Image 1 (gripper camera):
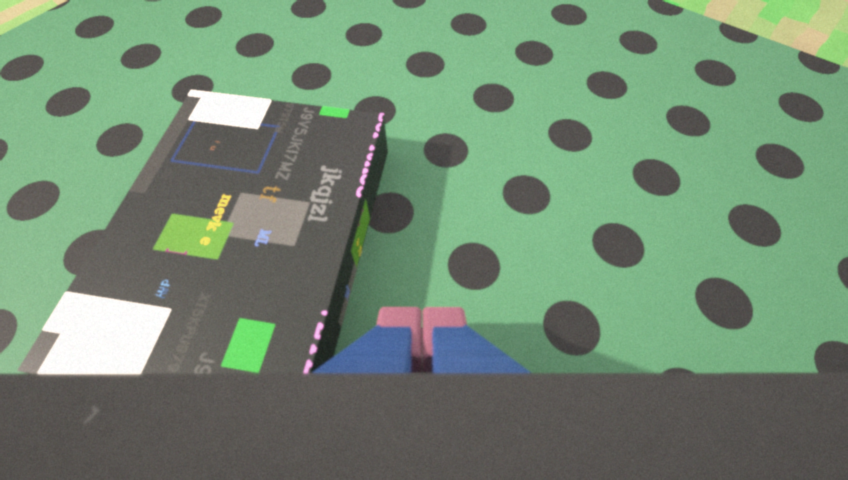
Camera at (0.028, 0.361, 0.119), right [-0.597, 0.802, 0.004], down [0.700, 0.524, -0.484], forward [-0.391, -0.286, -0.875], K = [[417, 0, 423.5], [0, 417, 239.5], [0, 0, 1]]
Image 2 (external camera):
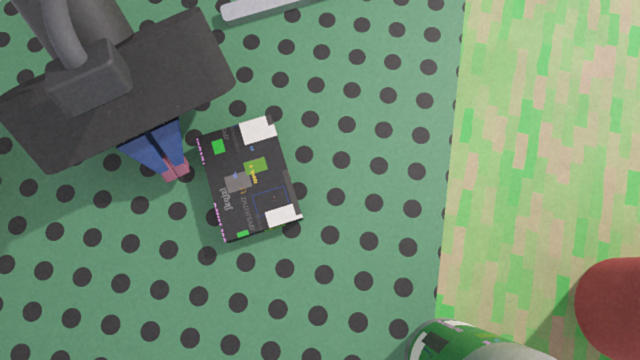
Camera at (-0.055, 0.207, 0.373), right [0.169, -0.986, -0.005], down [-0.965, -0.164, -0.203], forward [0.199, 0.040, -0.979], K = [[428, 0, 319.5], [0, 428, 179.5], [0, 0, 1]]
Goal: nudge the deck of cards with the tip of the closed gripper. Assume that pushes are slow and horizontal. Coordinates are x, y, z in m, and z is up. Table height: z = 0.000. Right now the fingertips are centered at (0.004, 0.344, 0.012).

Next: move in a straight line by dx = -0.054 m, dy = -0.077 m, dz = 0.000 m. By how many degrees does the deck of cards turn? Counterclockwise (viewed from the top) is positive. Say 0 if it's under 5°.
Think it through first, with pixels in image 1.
The push goes from (422, 341) to (341, 97).
In image 1, it goes mostly up.
The center of mass is at (244, 236). Projected to the push's height, it's at (241, 232).
The push's line passes right of the center of mass.
Pushing up, right of the center of mass, turns it counterclockwise.
Answer: 19
